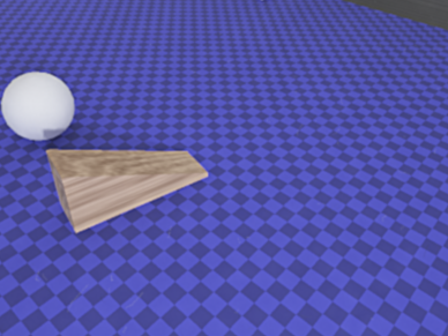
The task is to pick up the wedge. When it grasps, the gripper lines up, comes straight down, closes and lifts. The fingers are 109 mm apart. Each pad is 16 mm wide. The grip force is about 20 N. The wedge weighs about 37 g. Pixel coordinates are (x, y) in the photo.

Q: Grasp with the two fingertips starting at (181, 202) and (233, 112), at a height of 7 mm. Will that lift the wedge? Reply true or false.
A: false
